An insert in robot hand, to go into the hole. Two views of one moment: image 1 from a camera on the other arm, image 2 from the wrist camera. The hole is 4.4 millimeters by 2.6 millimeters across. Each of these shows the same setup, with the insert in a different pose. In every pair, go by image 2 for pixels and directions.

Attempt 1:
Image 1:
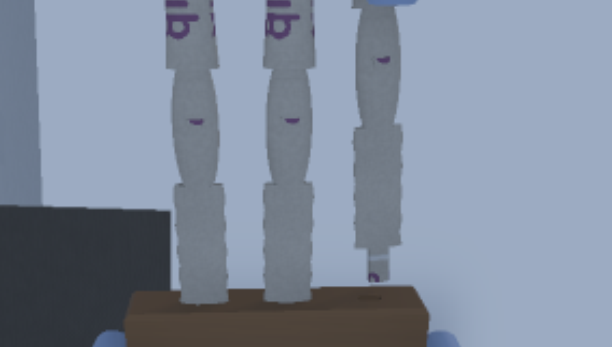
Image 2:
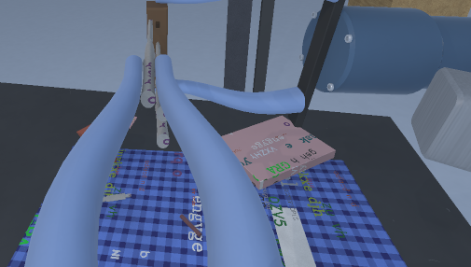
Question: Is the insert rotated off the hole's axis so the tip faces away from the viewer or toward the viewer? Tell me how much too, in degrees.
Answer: toward, 3.5°

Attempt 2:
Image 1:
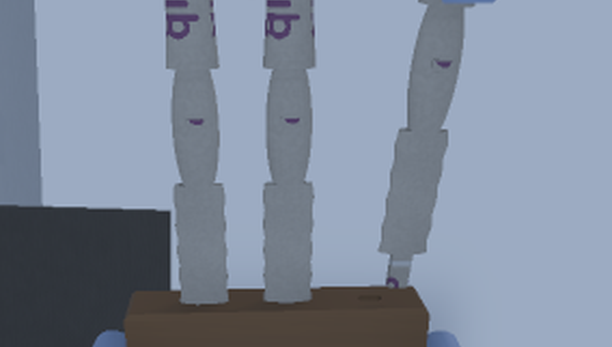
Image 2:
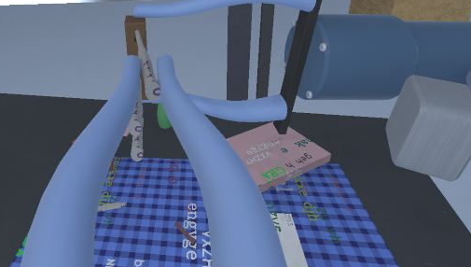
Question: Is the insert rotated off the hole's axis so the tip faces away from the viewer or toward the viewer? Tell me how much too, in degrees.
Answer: away, 4.1°
